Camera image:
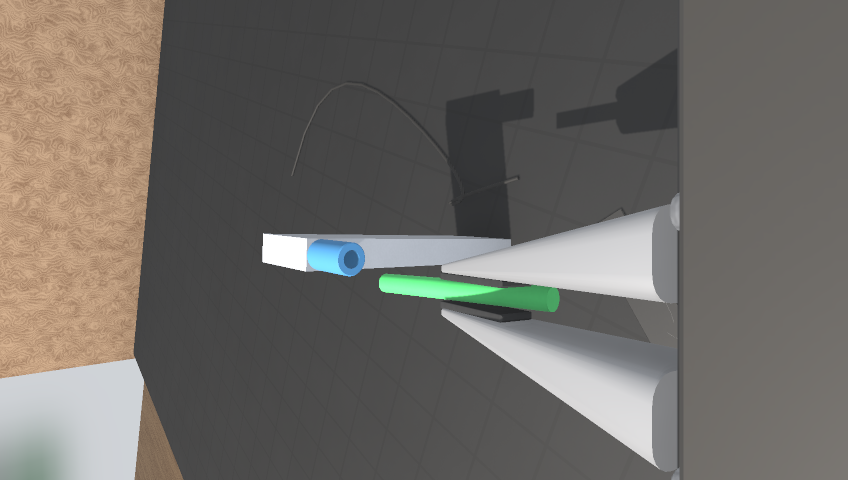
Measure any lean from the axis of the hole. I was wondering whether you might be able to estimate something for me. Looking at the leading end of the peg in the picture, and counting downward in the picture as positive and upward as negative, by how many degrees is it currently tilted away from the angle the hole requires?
+3.7°

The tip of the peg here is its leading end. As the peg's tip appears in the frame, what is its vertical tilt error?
Tip tilted down

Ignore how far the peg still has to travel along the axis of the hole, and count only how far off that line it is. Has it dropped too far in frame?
Yes

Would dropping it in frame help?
No

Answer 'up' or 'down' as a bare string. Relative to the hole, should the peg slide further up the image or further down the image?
up

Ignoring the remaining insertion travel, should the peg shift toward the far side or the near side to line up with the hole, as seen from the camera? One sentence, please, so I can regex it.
It should shift toward the near side.

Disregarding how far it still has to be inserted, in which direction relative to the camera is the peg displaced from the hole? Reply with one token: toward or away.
away

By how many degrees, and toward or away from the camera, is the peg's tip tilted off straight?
2.1 degrees, toward the camera.

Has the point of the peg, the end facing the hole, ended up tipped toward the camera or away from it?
Toward the camera

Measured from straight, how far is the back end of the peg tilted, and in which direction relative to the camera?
2.1°, away from the camera
